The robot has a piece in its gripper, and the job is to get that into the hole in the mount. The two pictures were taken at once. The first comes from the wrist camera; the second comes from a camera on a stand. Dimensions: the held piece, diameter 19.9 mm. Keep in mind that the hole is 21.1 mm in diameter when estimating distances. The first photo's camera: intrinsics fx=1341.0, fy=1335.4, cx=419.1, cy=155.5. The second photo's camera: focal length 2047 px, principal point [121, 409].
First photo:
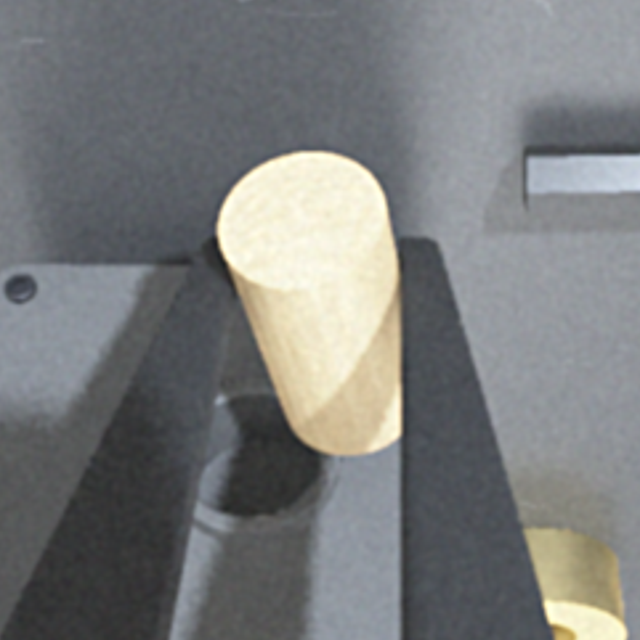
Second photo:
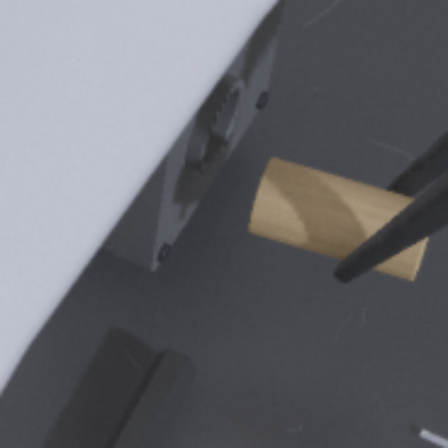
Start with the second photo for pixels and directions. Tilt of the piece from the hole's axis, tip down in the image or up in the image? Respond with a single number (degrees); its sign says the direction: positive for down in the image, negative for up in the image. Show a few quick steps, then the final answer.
Tip at [262, 195]
30 mm back along its center line: [376, 228]
If it were straight, that would be at [370, 242]
The difference has a component of 14.8 px up in the image
At about 4.01 px/mm, that's 14.8 / 4.01 = 3.7 mm
Its tail end leans asin(3.7 / 30) = 7° that way, so its tip points down in the image
=> 7
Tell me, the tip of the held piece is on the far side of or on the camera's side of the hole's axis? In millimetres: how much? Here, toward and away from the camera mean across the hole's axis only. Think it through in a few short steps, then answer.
The second photo: tip at [262, 195], hole at [222, 127]
The first photo: tip at [352, 391], hole at [252, 450]
Let g be the gap along the axis, d the offset away from the second photo's camera, and s the offset downward in the second photo
s ≈ 11.8 mm
In the second photo it looks 15.9 mm out along the axis: 0.98 g + 0.2 d = 15.9
In the first photo it looks 5.8 mm out along the axis: 0.48 g + 0.77 d + 0.41 s = 5.8
Solving: g = 18.3 mm, d = -10.2 mm
=> 10.2 mm to the camera's side
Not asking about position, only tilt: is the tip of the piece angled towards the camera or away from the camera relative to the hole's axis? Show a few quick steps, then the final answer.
If it were straight, the piece would be seen about 80° from end-on
It's seen about 83° from end-on
Its tail end leans 83 - 80 = 3° away from the camera, so its tip points towards the camera
=> towards
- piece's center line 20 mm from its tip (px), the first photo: [331, 318]
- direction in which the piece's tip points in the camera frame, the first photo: [0.10, 0.62, 0.78]
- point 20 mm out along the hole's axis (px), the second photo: [292, 157]
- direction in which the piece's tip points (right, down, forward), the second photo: [-0.94, -0.30, 0.16]
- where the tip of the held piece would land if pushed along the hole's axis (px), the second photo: [196, 166]
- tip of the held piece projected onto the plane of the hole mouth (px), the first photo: [354, 453]
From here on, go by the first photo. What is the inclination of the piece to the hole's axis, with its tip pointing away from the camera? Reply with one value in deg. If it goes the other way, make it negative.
1
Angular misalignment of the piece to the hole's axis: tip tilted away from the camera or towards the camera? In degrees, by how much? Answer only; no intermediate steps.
1° away
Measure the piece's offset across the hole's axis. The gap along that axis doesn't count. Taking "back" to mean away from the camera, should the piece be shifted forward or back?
back
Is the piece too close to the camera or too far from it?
Too close
